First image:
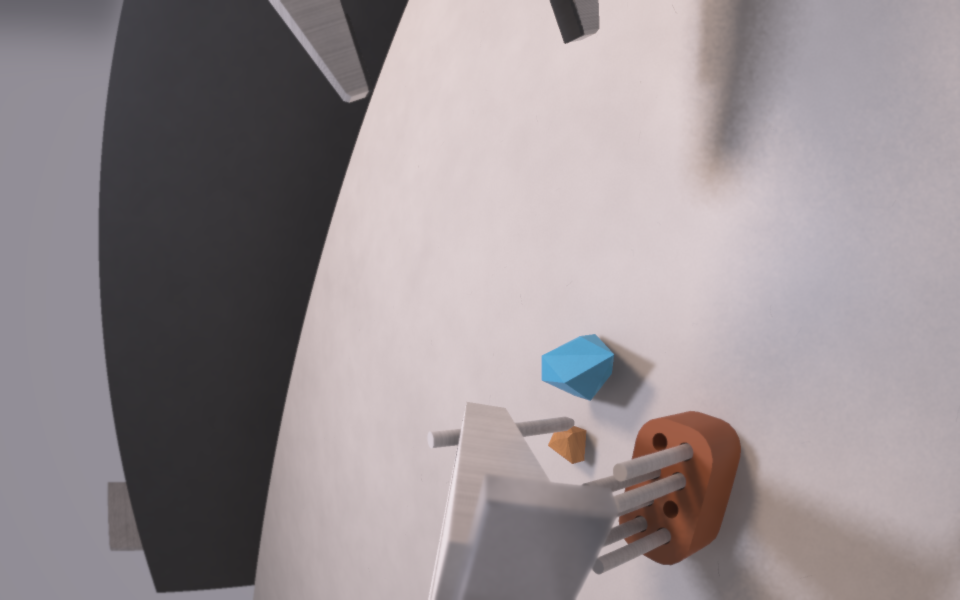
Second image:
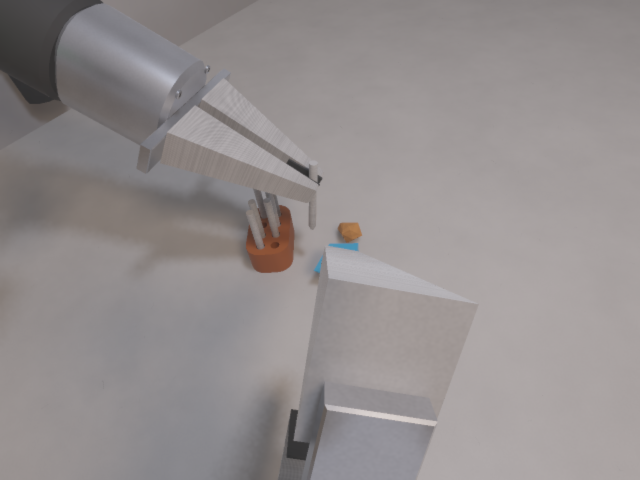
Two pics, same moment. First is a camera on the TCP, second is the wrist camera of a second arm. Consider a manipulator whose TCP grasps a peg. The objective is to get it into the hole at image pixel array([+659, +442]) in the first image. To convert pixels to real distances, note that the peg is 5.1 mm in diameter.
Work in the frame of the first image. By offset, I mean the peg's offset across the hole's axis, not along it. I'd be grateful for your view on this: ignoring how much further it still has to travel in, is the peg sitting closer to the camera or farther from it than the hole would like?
farther
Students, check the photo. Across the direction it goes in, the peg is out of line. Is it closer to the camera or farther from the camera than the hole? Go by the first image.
Farther
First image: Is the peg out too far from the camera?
Yes
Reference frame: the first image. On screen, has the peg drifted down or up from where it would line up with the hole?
Up
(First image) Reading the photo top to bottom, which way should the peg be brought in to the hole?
Toward the bottom
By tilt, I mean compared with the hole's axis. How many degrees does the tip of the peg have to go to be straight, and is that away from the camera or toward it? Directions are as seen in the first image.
8°, away from the camera
